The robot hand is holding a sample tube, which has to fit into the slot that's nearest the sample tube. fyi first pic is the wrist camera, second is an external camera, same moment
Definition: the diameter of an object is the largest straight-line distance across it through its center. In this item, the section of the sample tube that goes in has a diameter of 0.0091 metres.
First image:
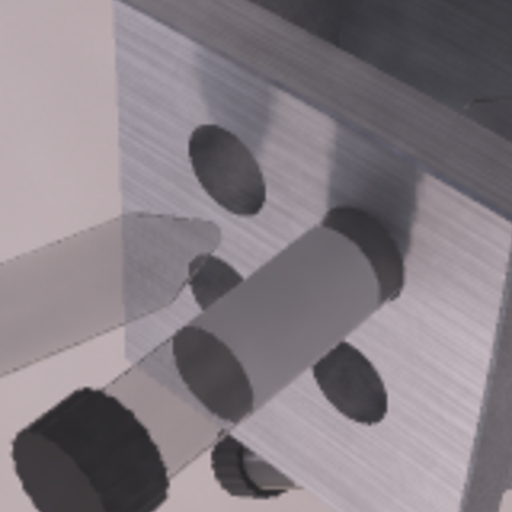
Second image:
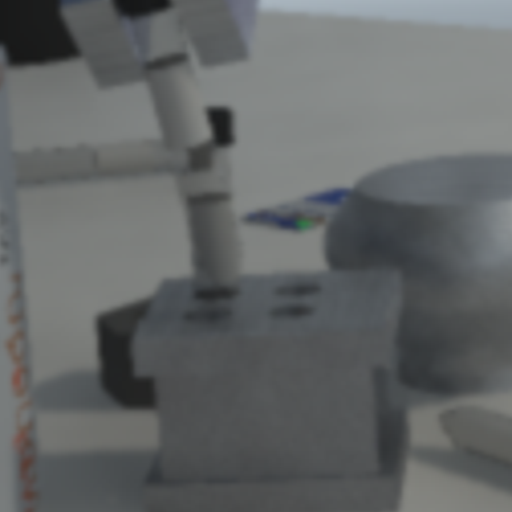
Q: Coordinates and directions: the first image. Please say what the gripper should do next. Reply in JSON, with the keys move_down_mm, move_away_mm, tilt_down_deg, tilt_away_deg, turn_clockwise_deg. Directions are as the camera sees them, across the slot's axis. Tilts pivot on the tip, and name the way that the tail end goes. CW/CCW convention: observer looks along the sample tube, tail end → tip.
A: {"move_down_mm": -3.9, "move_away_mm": -3.0, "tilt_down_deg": 11, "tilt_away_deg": 4, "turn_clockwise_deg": 0}
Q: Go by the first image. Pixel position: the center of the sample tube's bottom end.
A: [213, 232]
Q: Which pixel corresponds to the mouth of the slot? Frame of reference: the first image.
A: [226, 170]
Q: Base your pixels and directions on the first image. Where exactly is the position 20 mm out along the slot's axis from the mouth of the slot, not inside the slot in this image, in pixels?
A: [71, 281]
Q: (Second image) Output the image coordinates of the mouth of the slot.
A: [208, 315]
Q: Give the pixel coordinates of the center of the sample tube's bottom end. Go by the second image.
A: [231, 296]
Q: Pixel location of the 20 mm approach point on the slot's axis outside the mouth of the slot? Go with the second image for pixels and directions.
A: [200, 214]
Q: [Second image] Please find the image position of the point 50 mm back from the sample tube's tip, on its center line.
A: [164, 54]
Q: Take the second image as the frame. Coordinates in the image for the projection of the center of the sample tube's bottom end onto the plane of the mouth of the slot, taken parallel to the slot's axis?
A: [232, 312]
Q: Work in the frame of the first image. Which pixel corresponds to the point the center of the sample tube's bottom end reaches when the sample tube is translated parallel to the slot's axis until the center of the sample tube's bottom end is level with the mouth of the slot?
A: [236, 215]
